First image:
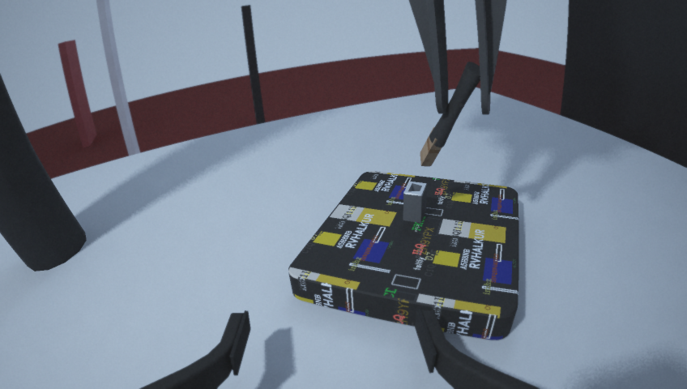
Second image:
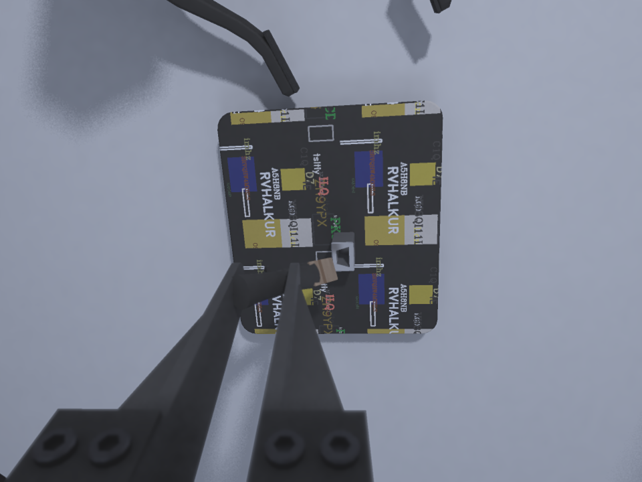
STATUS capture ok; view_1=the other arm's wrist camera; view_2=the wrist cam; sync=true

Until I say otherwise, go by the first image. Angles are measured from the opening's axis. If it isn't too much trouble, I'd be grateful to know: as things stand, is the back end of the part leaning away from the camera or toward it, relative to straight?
Toward
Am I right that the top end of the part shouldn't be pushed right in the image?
Yes
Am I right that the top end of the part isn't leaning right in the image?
No
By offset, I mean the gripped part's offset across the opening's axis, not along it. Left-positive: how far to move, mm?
4.1 mm
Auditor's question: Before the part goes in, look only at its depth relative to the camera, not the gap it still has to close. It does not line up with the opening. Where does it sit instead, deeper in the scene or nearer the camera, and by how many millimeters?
Nearer the camera, 0.7 mm
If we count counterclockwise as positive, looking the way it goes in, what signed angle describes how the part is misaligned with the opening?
19°
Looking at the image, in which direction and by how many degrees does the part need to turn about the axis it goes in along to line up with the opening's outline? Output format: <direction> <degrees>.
clockwise 19
